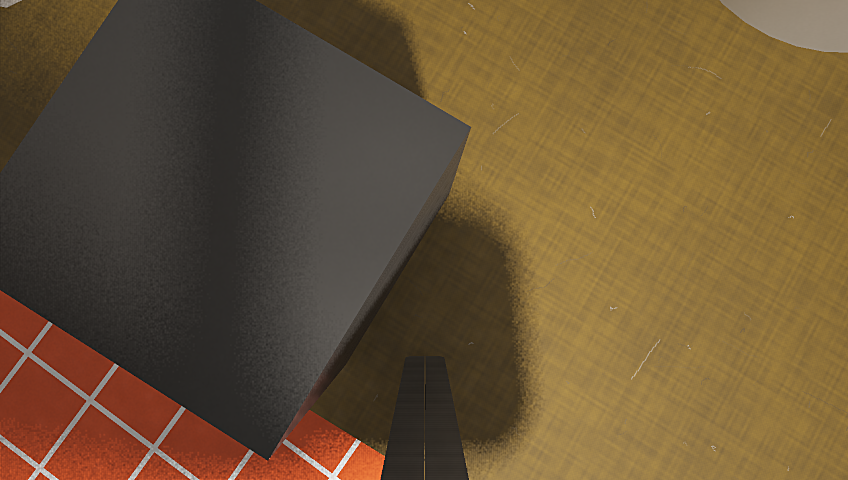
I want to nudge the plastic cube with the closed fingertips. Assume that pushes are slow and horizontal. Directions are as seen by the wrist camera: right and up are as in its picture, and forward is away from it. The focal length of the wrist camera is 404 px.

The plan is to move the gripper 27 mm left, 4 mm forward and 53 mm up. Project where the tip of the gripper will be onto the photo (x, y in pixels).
[335, 185]

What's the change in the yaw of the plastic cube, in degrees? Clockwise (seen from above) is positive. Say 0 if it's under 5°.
-20

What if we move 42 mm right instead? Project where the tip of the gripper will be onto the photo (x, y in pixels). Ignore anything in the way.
[566, 361]
